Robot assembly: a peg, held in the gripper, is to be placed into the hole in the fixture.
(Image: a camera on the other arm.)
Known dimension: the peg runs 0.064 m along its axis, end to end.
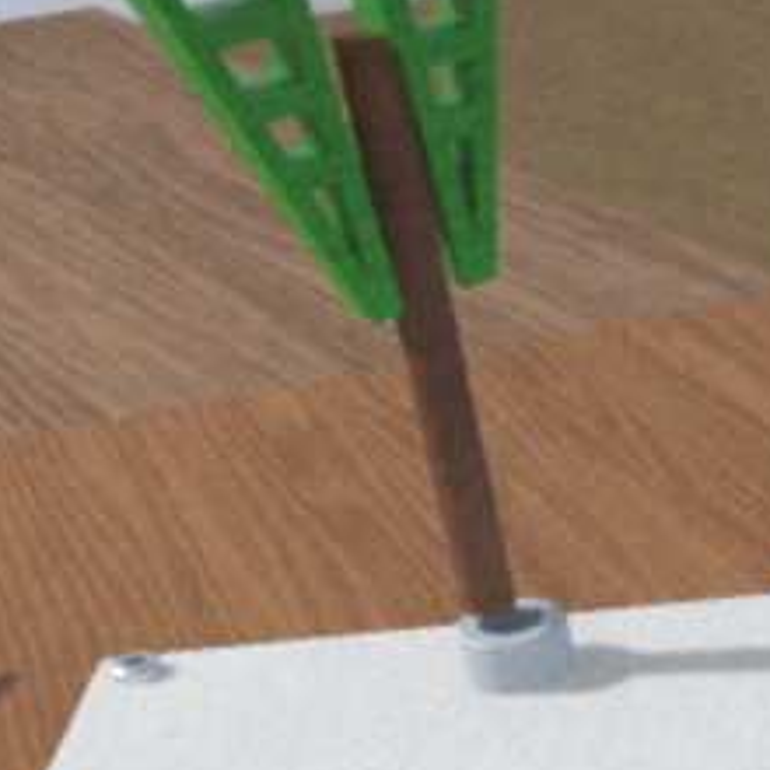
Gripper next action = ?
Tilt the peg's back end 2 degrees toward the camera, pivoting on its lower end. Shift the peg 2.0 mm right and 1.5 mm toward the camera. Then guide it straight in.
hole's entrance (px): x=510, y=620
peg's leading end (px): x=489, y=606
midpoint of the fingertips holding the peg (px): x=426, y=296
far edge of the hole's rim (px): x=507, y=608
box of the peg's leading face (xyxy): [462, 596, 516, 617]
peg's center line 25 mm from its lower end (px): x=444, y=401
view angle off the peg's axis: 70 degrees
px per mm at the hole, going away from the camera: 3.3
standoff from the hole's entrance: 1.6 mm
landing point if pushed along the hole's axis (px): x=492, y=618
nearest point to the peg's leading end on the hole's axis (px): x=507, y=608
